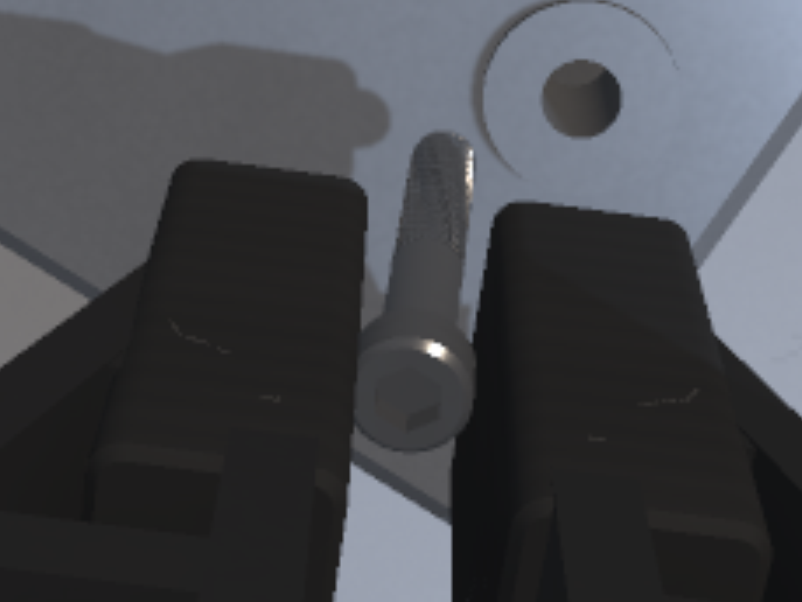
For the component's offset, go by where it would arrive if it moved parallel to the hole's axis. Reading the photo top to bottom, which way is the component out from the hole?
Toward the bottom
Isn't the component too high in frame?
No
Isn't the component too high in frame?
No
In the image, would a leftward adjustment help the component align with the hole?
No
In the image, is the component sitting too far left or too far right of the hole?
Left
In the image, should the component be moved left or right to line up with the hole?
Right
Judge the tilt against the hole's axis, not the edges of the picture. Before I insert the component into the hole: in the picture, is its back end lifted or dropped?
Dropped
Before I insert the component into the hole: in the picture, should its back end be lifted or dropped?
Lifted
